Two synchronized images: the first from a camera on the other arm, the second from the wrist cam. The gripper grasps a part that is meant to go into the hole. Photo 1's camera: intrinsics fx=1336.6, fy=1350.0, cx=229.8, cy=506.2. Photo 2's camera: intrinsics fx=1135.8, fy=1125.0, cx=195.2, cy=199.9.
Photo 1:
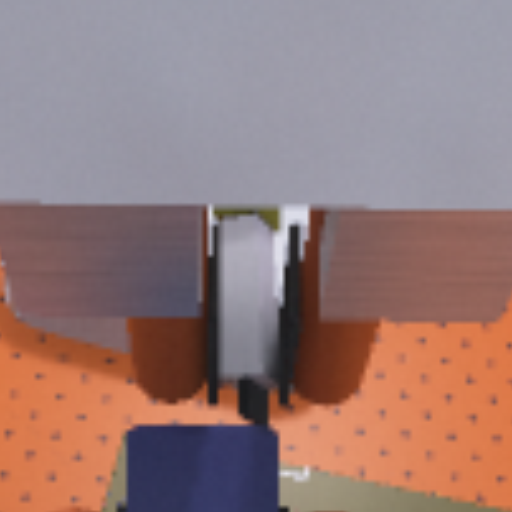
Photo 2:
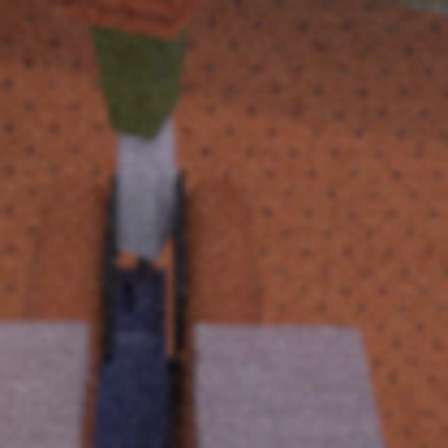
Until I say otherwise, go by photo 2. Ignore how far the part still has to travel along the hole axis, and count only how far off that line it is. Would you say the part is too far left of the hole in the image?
No
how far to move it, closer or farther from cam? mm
closer, 4 mm
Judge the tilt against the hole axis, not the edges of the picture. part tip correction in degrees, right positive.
-2
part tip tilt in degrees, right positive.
2
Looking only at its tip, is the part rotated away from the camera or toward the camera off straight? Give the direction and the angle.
Away from the camera, 5°
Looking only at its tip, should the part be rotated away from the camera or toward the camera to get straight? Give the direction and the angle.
Toward the camera, 5°
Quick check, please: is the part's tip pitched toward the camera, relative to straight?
No
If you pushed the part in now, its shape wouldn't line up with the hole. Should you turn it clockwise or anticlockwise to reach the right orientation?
Turn it anticlockwise.
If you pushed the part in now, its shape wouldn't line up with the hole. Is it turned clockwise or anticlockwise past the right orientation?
It's turned clockwise past it.
